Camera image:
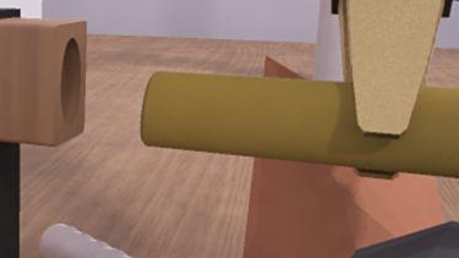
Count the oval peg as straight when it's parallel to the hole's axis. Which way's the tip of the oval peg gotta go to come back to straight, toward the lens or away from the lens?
Toward

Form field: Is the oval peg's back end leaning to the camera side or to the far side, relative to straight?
The back end leans 4° to the camera side.

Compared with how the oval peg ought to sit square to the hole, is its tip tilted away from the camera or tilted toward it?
Away from the camera

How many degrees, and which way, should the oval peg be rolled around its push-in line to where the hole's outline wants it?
25° counterclockwise.

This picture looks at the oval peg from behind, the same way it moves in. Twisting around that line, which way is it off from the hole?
Clockwise.

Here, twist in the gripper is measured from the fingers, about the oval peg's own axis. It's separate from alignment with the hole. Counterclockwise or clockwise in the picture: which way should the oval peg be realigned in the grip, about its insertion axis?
clockwise

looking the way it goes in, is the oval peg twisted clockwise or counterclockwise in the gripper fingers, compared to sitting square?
counterclockwise

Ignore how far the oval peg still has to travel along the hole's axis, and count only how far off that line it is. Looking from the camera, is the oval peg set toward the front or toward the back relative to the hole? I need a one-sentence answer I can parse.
It is set toward the back.

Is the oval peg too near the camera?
No

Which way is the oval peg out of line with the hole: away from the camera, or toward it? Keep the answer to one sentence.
It is out of line away from the camera.

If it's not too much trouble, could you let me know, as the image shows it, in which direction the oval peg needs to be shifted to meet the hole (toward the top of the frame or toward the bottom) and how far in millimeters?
Toward the top of the frame, 5.2 mm

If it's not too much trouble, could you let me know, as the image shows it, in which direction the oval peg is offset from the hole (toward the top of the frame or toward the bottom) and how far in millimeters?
Toward the bottom of the frame, 5.2 mm

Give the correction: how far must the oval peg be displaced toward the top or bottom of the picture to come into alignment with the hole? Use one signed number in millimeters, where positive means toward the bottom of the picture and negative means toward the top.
-5.2 mm
